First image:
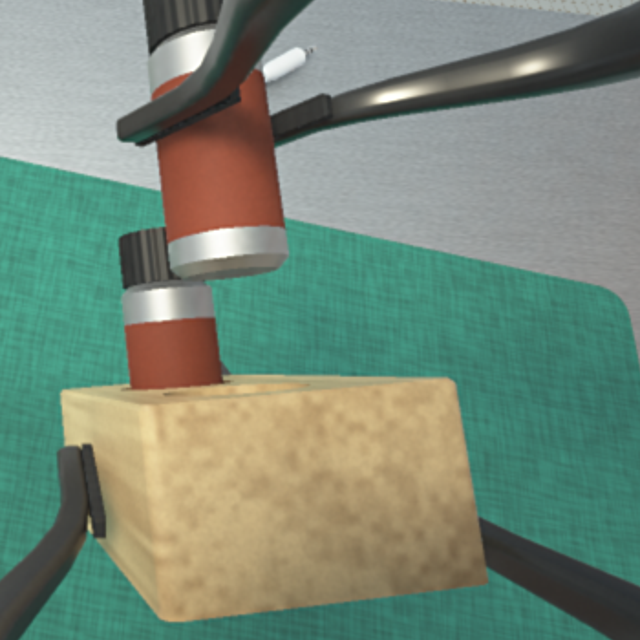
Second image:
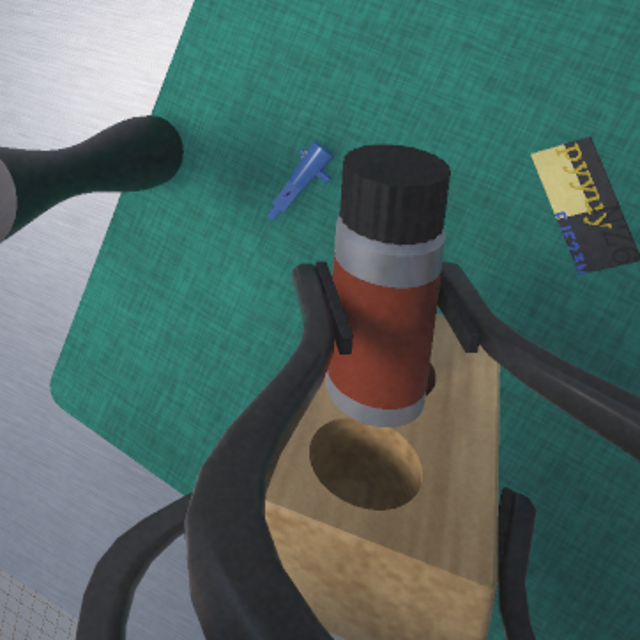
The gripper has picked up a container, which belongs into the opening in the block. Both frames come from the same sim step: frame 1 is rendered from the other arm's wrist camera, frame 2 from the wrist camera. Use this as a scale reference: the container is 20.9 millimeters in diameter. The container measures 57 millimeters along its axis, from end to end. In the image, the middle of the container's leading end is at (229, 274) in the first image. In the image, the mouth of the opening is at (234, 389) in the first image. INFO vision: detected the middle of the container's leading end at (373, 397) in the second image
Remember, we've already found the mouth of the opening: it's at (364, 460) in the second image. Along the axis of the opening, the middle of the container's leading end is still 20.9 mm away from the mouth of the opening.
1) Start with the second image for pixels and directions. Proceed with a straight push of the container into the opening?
No. Move the container 2.4 mm away from the viewer. Then guide it straight in.

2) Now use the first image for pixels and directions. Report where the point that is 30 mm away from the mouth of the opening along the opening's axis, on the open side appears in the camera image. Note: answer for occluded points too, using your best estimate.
(214, 228)

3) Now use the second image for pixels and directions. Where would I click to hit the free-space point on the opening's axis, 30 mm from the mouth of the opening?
(374, 355)

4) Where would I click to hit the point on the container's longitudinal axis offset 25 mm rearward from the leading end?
(382, 301)

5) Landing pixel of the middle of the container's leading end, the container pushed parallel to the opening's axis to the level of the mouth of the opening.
(366, 469)

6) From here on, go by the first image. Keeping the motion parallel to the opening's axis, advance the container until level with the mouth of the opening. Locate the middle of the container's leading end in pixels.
(244, 389)

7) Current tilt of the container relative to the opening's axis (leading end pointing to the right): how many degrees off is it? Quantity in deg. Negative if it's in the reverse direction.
0

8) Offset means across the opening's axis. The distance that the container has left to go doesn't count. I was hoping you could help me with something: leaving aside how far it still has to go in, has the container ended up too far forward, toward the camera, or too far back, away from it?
forward

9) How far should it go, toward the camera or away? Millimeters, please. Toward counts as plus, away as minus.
-1.7 mm
